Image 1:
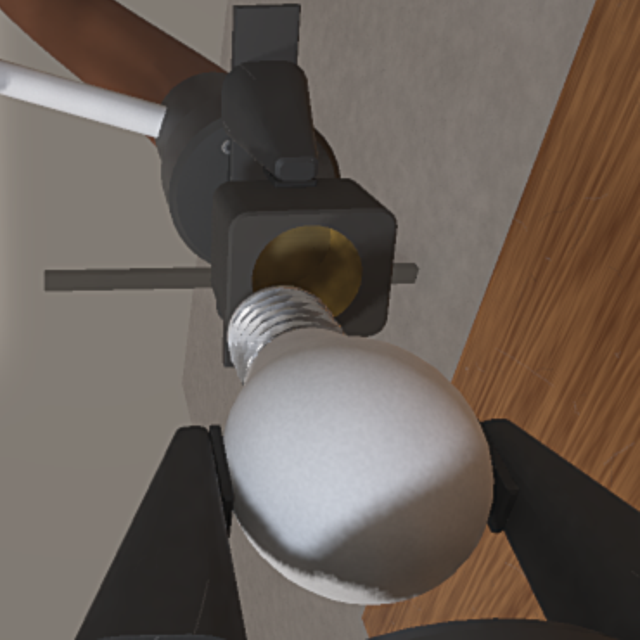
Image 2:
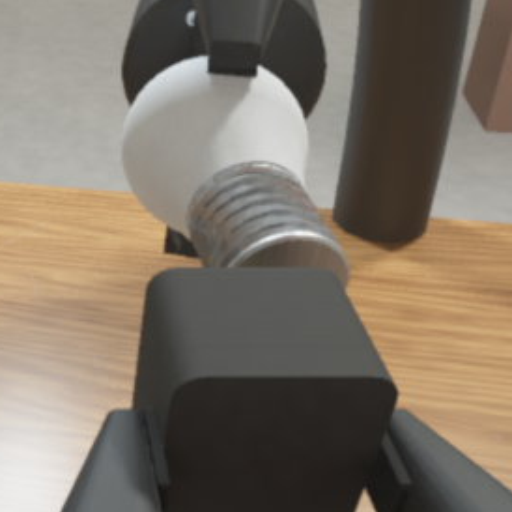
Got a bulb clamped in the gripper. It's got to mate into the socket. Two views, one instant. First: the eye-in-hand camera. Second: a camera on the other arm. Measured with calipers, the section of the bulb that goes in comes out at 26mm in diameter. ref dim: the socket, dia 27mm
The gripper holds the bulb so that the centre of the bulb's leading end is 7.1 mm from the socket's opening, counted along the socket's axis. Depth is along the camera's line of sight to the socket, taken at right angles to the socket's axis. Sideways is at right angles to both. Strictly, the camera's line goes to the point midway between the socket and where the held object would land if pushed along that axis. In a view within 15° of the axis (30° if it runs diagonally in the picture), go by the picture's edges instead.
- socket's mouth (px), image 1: (306,277)
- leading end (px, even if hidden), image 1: (278,332)
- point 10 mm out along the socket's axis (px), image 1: (318,294)
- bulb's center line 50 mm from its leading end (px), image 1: (342,450)
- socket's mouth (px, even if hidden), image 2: (228,346)
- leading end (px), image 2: (285,289)
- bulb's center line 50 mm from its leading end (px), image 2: (216,156)
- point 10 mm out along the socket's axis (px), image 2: (217,310)
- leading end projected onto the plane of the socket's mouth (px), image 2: (296,314)
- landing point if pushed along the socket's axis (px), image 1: (272,319)
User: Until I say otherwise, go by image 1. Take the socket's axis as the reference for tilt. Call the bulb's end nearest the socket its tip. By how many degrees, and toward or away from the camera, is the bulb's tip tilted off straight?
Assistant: 3 degrees, away from the camera.
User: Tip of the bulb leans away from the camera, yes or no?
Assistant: Yes
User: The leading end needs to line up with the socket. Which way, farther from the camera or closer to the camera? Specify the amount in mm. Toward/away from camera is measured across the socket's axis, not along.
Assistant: closer, 5.9 mm
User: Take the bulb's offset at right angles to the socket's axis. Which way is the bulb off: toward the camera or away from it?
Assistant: Away from the camera, 5.9 mm.
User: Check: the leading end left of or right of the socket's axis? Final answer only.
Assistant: left
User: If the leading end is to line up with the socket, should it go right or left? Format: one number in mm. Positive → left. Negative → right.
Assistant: -12.4
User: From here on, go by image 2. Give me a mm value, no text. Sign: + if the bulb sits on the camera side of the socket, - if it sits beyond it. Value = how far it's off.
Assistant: 2.5
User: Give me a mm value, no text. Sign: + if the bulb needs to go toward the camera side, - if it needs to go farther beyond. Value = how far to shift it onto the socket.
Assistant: -2.5
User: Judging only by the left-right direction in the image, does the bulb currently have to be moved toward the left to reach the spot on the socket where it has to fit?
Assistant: Yes
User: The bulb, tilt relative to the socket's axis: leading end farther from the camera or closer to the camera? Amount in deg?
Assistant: farther, 1°
